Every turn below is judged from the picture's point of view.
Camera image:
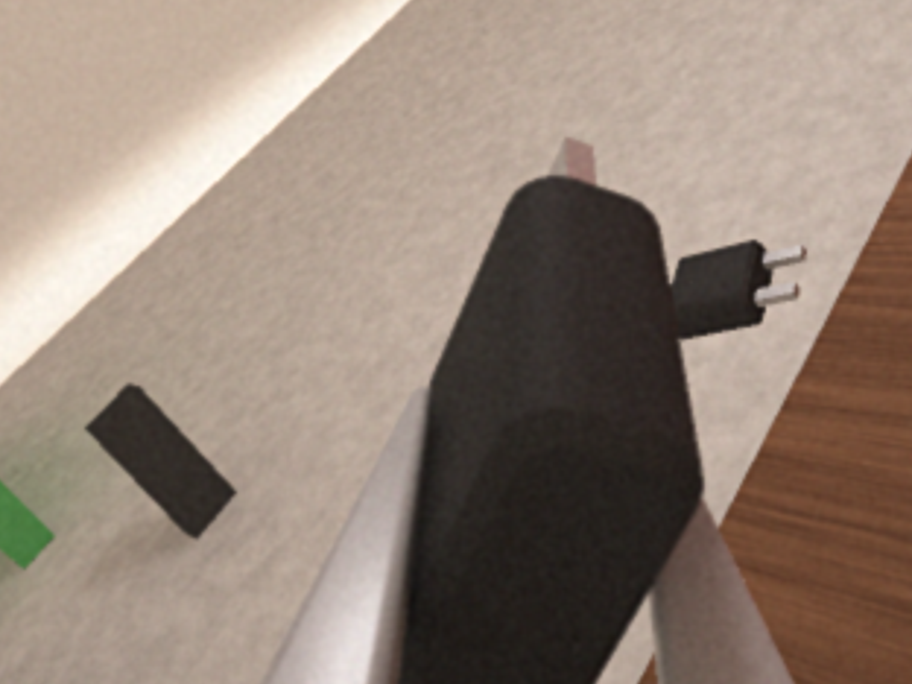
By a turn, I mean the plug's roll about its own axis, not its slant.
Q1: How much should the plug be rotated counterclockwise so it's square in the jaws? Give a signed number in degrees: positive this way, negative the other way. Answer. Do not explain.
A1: +21
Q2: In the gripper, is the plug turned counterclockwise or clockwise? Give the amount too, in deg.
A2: Clockwise, 21 degrees
